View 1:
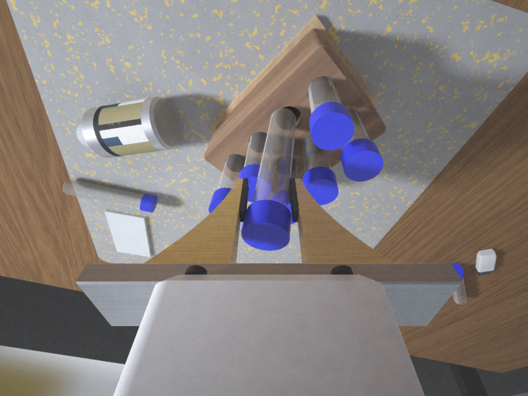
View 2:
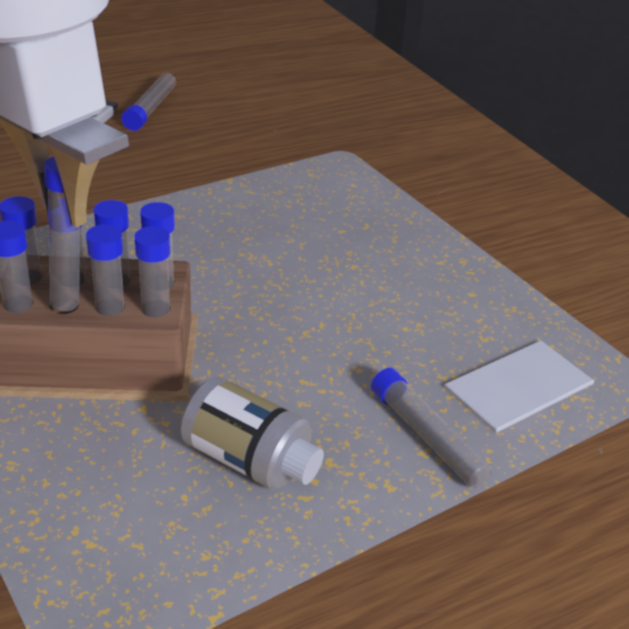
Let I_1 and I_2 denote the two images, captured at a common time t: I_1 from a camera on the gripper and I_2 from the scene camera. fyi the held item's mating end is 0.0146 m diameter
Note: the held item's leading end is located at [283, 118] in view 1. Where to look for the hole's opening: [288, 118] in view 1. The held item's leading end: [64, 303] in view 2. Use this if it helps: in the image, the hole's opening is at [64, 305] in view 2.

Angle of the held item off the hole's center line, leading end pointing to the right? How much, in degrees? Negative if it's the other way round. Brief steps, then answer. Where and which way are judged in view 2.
Leading end at [64, 303]
50 mm back along its center line: [64, 223]
If it were straight, that would be at [54, 222]
The difference has a component of 9.4 px to the right
At about 2.1 px/mm, that's 9.4 / 2.1 = 4.5 mm
Its rear end leans asin(4.5 / 50) = 5° that way, so its leading end points to the left
=> -5
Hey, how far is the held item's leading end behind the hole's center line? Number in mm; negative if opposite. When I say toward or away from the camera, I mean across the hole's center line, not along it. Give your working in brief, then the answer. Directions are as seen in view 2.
View 2: leading end at [64, 303], hole at [64, 305]
View 1: leading end at [283, 118], hole at [288, 118]
Let g be the gap along the axis, d the offset away from view 2's camera, and s the offset to the right in view 2
s ≈ 0.3 mm
In view 2 it looks 0.8 mm out along the axis: 0.8 g + 0.6 d = 0.8
In view 1 it looks -3.2 mm across the axis (right is positive): 0.83 d - 0.56 s = -3.2
Solving: g = 3.7 mm, d = -3.7 mm
=> -3.7
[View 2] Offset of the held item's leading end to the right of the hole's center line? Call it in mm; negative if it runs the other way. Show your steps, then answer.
Leading end at [64, 303], hole at [64, 305]
Gap along the axis ≈ 3.7 mm
Pushed straight in, it lands at [65, 309]
Its miss has a component of 0.6 px to the right
Scale that way ≈ 1.96 px/mm
Offset = 0.6 / 1.96 = 0.3 mm
=> 0.3
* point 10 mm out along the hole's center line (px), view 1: [288, 126]
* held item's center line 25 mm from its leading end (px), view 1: [279, 144]
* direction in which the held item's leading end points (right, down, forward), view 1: [0.12, -0.71, 0.69]
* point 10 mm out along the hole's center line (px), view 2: [62, 290]
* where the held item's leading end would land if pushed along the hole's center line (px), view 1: [283, 116]
